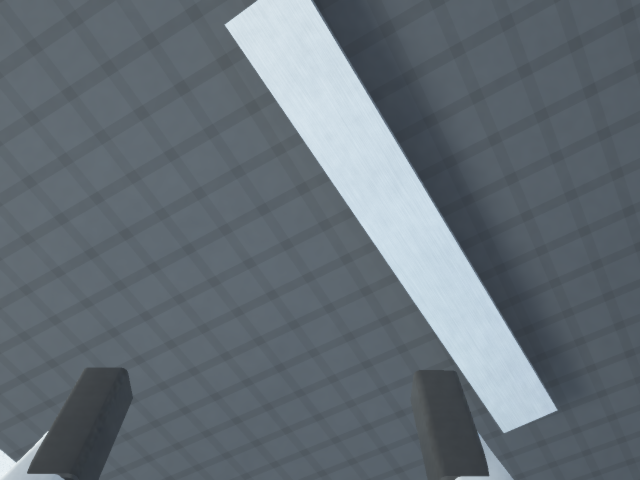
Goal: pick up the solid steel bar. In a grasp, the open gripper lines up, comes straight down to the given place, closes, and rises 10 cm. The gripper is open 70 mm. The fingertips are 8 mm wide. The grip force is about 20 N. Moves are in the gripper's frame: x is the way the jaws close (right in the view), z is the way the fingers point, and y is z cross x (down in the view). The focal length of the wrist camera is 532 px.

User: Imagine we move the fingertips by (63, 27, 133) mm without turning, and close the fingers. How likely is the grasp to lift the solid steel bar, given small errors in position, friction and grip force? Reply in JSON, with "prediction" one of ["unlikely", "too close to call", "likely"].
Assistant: {"prediction": "unlikely"}

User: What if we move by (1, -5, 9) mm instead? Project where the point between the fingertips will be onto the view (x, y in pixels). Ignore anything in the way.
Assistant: (278, 345)

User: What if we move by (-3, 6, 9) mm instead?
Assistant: (264, 376)
